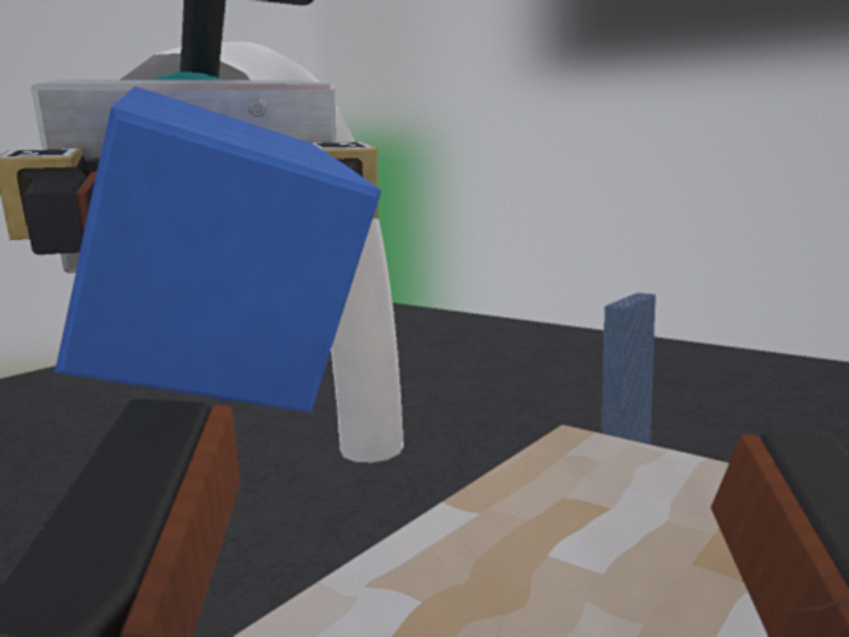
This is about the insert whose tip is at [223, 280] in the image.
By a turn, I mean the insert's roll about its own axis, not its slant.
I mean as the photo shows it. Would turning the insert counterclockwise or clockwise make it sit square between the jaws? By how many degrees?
19 degrees counterclockwise

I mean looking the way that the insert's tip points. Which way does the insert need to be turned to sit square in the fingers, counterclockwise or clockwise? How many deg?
19 degrees clockwise

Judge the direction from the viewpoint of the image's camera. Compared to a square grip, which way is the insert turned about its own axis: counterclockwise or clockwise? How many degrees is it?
19 degrees clockwise

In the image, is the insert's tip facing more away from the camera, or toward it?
toward
